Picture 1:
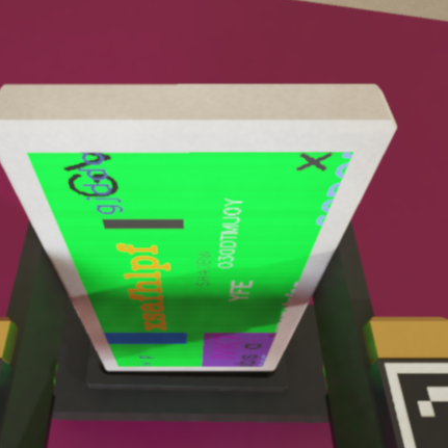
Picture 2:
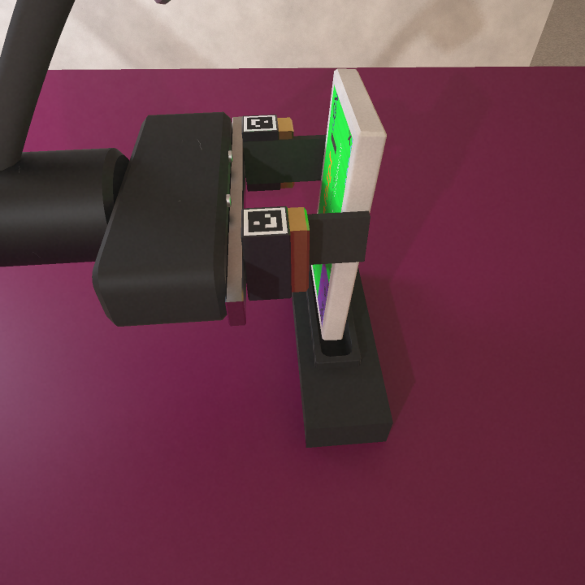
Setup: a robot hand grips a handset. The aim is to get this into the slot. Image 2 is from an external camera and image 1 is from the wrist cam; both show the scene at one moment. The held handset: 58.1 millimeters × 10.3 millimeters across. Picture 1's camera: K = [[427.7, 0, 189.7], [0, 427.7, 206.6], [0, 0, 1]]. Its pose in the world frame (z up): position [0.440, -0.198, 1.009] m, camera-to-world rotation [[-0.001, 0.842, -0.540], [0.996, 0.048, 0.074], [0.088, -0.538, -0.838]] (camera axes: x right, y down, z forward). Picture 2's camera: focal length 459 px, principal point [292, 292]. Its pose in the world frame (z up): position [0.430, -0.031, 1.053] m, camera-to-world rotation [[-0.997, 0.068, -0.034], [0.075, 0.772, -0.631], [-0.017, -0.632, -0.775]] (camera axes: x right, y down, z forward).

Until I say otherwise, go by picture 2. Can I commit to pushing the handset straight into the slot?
No. Tilt the handset's upper end 4 deg to the left and 6 deg toward the viewer, pivoting on its tip. Shift the handset 2.8 mm to the right. Then guide it straight in.
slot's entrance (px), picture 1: [188, 352]
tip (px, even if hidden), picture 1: [190, 356]
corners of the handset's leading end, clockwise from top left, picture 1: [111, 345], [269, 345], [271, 368], [108, 368]
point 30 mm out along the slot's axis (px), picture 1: [197, 327]
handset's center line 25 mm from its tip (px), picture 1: [190, 328]
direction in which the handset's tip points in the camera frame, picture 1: [0.00, 0.61, 0.79]
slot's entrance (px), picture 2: [329, 306]
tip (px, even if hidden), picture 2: [325, 299]
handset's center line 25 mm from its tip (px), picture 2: [330, 265]
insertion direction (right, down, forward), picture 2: [0.02, 0.63, 0.78]
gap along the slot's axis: 6.4 mm
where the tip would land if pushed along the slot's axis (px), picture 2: [324, 306]
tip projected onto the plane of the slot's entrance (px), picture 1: [188, 360]
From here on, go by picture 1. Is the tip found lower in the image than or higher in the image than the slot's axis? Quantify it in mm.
lower, 2.9 mm
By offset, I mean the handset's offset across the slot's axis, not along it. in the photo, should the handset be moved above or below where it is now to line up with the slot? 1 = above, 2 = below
1
